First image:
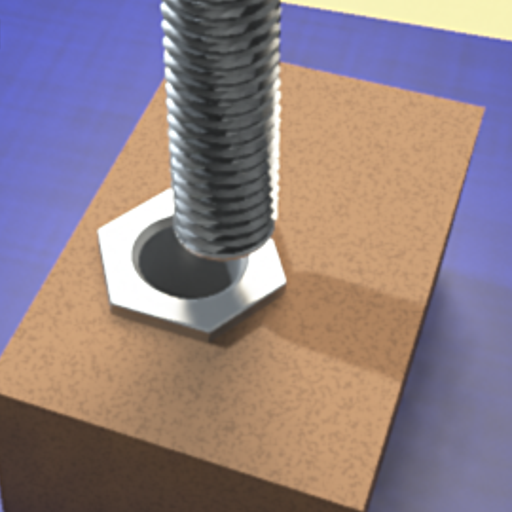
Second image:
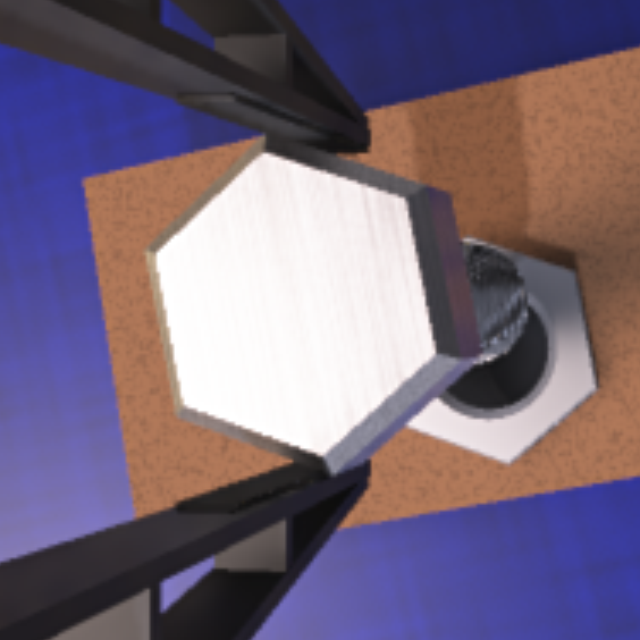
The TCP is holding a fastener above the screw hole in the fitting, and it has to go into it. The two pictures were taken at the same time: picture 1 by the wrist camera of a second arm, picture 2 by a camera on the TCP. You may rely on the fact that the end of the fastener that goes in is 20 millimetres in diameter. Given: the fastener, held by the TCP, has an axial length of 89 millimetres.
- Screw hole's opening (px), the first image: [189, 255]
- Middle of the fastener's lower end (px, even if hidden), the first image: [224, 227]
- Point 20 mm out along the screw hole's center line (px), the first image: [193, 182]
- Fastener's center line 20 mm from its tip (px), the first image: [223, 147]
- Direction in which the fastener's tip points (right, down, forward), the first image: [0.09, 0.69, 0.72]
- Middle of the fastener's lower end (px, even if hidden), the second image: [471, 303]
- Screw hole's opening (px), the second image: [487, 349]
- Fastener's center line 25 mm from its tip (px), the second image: [437, 303]
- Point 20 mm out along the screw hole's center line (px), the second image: [462, 344]
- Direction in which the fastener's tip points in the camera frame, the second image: [0.20, 0.00, 0.98]
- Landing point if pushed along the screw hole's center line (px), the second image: [485, 307]
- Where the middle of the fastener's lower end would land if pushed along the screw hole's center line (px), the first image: [221, 267]
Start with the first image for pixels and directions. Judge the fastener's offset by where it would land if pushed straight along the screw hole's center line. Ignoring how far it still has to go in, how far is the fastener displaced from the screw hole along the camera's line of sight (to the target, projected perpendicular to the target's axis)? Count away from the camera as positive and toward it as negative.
-3 mm
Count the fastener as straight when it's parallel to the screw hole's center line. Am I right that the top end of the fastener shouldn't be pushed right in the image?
No
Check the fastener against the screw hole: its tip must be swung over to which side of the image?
Left
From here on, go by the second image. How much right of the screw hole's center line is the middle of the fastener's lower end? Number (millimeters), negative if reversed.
0
